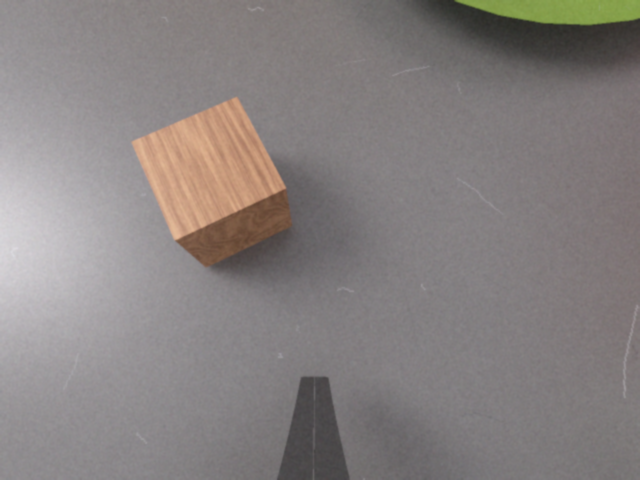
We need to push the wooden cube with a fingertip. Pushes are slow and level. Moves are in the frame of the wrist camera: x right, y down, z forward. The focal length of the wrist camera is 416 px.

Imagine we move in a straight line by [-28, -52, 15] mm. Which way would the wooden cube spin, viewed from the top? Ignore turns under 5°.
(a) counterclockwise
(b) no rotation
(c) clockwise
b
